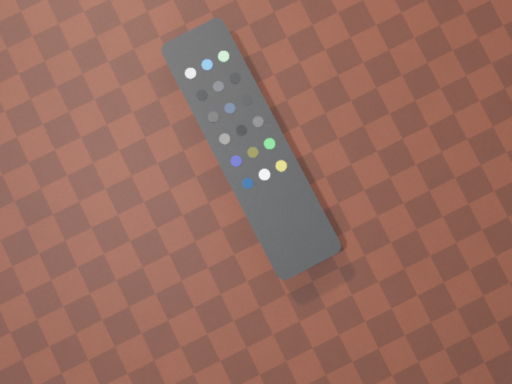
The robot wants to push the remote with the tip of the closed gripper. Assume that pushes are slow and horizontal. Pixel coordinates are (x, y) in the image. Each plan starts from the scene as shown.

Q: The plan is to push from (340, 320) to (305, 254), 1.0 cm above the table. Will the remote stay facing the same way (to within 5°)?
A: Yes

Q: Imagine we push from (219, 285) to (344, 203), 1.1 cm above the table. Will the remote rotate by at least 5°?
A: Yes

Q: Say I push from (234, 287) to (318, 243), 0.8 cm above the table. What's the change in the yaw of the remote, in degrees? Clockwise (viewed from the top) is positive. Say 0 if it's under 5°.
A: -20

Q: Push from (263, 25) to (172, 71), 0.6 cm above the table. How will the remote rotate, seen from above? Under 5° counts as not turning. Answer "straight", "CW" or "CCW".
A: CCW

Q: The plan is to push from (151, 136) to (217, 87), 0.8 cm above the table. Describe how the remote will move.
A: It slides, and turns clockwise by about 20° (seen from above).

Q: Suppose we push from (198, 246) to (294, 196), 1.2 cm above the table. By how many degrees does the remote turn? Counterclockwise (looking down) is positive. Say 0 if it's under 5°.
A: 25
